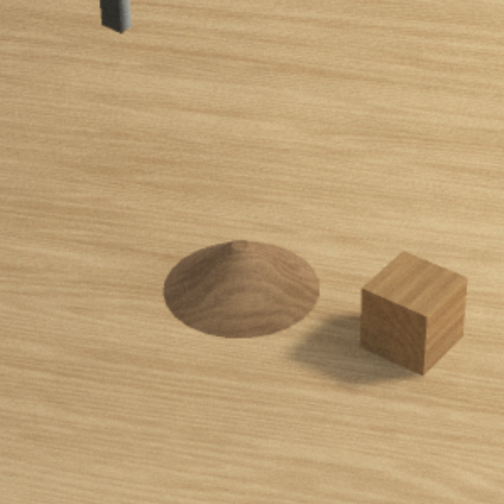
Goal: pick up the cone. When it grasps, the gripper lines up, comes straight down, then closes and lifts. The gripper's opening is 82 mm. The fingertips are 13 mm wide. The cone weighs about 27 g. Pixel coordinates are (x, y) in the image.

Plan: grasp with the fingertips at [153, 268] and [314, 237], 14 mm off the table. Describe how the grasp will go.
It slips out of the fingers as they lift.
